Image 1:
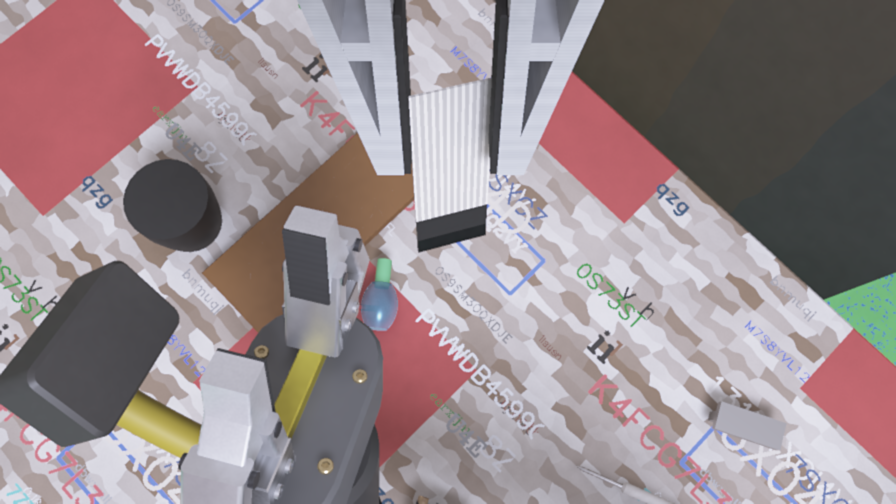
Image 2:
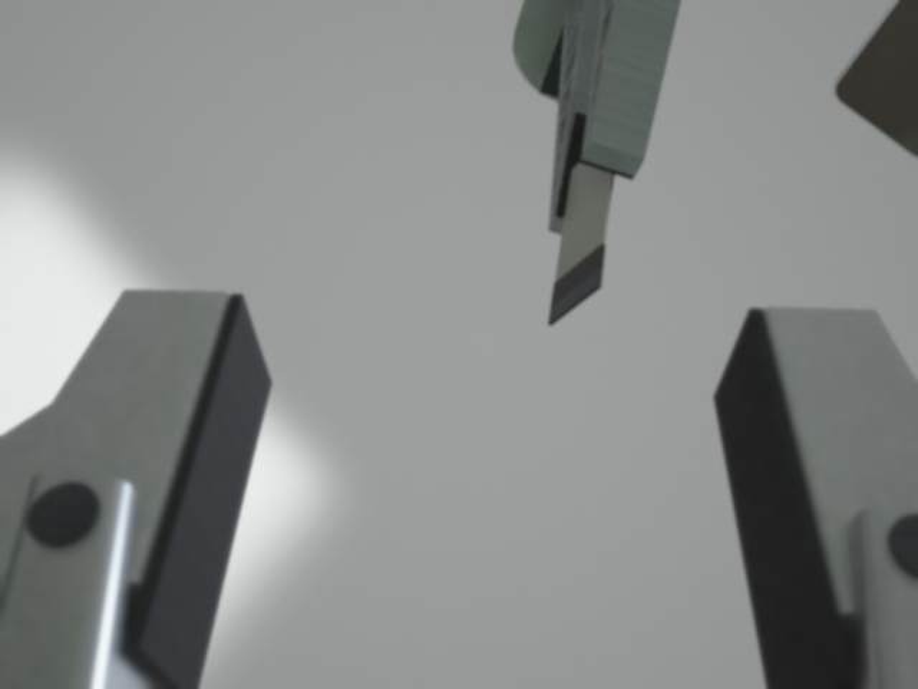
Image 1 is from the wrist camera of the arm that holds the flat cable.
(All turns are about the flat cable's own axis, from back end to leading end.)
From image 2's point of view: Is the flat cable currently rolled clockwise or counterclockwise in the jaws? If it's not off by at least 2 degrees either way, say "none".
Clockwise
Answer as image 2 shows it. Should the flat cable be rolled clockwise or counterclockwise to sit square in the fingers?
Counterclockwise
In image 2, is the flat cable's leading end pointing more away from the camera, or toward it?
Toward
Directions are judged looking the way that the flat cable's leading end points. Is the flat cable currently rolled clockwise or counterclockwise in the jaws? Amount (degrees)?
Counterclockwise, 18 degrees
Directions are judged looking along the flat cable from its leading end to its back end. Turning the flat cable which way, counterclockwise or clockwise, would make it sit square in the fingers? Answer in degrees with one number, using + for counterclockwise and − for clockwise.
18
